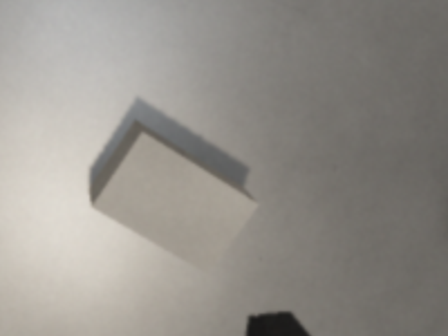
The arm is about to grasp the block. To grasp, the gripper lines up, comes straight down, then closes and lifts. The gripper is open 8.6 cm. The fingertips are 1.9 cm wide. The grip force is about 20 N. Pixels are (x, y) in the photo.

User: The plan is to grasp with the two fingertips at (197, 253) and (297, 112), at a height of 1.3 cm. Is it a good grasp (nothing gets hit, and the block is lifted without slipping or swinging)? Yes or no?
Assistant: No
